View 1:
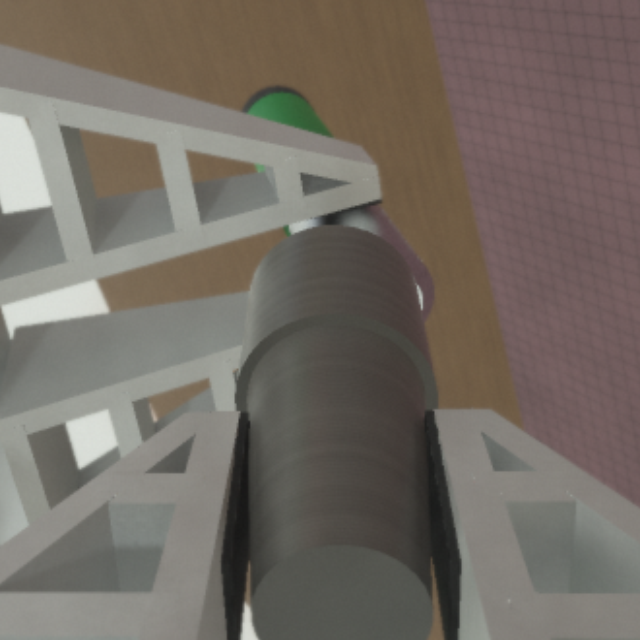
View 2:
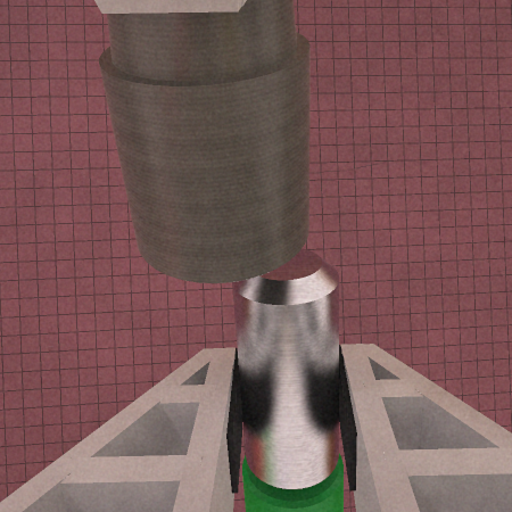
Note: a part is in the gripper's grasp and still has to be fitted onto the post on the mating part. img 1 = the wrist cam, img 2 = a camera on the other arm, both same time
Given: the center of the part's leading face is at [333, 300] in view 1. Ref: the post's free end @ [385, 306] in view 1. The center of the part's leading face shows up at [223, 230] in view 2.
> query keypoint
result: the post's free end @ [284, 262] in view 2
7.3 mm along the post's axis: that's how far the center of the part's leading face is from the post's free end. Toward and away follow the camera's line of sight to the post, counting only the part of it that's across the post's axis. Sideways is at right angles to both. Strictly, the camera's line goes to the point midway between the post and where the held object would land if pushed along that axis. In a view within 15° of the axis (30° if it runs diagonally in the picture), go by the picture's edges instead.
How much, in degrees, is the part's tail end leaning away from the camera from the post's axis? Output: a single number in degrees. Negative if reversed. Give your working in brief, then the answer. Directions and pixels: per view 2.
If it were straight, the part would be seen about 67° from end-on
It's seen about 56° from end-on
Its tail end leans 67 - 56 = 11° towards the camera, so its leading end points away from the camera
So: -11
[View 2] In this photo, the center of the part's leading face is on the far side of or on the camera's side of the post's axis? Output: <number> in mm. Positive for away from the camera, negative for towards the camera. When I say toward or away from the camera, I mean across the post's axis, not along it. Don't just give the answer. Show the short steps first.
View 2: leading end at [223, 230], post at [284, 262]
View 1: leading end at [333, 300], post at [385, 306]
Let g be the gap along the axis, d the offset away from view 2's camera, and s the offset to the right in view 2
s ≈ -6.5 mm
In view 2 it looks 3.5 mm out along the axis: 0.9 g + 0.44 d + 0.02 s = 3.5
In view 1 it looks -4.4 mm across the axis (right is positive): 0.96 d - 0.29 s = -4.4
Solving: g = 7.2 mm, d = -6.5 mm
So: -6.5
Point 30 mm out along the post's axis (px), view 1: [477, 461]
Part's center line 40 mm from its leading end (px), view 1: [340, 590]
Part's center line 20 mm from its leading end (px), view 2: [203, 30]
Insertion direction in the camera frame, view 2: [0.05, 0.92, 0.38]
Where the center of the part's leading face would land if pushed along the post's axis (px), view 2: [228, 293]
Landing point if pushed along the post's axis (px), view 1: [319, 272]
